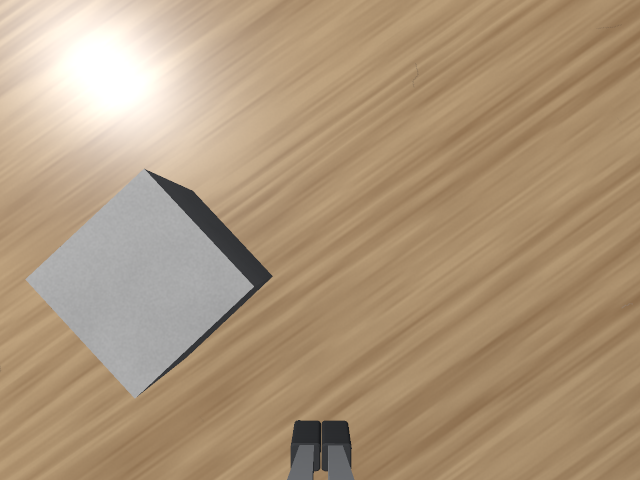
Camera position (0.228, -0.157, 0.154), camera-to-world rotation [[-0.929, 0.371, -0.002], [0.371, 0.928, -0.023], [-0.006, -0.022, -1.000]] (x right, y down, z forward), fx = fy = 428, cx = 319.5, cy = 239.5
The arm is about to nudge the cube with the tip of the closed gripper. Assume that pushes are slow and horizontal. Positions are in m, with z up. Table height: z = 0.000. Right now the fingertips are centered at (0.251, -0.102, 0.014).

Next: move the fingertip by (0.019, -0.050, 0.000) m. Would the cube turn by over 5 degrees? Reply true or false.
false

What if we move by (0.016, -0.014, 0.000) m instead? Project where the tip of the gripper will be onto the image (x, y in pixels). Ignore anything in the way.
(260, 410)

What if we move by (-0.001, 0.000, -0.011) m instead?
(325, 416)

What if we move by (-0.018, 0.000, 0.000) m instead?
(372, 411)

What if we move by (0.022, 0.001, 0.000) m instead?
(258, 459)

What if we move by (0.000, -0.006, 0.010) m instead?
(313, 427)

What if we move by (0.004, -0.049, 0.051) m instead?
(216, 322)
